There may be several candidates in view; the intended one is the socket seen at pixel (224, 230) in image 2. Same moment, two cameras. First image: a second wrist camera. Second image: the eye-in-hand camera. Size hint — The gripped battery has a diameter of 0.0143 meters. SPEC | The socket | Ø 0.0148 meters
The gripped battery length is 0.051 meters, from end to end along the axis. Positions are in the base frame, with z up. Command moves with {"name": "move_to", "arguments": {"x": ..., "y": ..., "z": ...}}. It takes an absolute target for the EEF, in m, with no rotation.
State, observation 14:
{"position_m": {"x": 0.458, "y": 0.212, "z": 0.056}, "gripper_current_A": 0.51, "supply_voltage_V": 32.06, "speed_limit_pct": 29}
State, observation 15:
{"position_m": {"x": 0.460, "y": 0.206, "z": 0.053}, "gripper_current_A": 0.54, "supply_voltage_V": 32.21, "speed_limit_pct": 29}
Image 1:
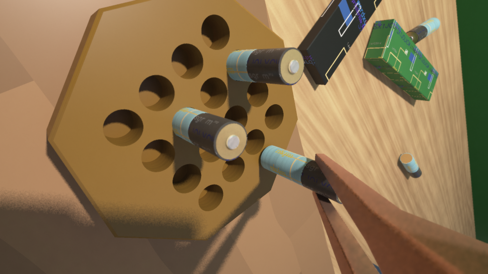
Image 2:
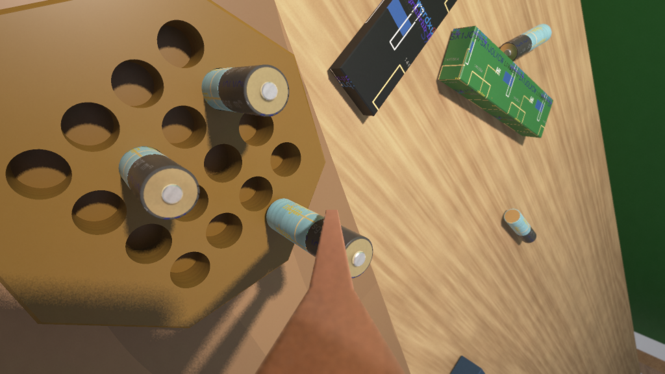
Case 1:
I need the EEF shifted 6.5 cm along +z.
{"name": "move_to", "arguments": {"x": 0.460, "y": 0.206, "z": 0.118}}
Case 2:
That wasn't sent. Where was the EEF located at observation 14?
{"x": 0.458, "y": 0.212, "z": 0.056}
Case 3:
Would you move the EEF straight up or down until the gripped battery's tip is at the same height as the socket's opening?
{"name": "move_to", "arguments": {"x": 0.460, "y": 0.206, "z": 0.051}}
